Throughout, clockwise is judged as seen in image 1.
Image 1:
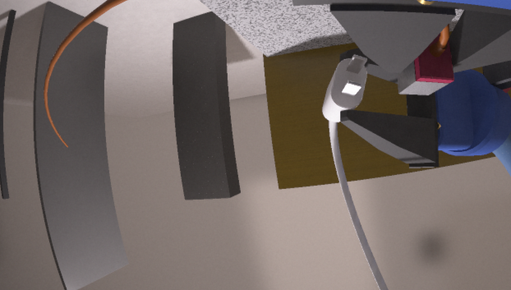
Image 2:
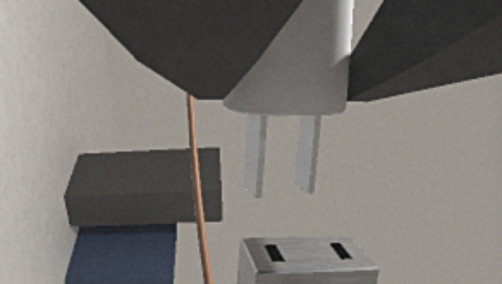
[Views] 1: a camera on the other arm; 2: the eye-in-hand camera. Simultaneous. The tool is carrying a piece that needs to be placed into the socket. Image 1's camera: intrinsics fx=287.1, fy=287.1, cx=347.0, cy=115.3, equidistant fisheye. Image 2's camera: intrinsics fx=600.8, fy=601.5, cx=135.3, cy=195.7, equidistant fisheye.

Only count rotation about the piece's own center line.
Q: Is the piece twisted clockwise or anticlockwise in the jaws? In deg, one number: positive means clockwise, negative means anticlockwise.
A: 13
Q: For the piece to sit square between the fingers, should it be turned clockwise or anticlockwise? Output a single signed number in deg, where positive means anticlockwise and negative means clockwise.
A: 13
